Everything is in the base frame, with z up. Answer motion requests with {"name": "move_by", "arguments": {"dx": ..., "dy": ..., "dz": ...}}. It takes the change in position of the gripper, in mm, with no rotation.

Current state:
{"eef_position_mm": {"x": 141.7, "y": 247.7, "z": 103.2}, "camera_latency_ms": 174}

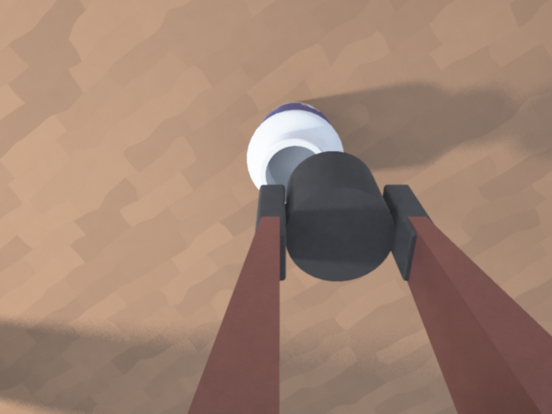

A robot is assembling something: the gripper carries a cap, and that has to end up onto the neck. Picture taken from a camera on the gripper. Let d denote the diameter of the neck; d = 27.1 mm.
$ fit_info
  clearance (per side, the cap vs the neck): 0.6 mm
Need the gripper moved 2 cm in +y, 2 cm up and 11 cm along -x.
{"name": "move_by", "arguments": {"dx": -110.0, "dy": 20.0, "dz": 20.0}}

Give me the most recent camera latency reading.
174 ms
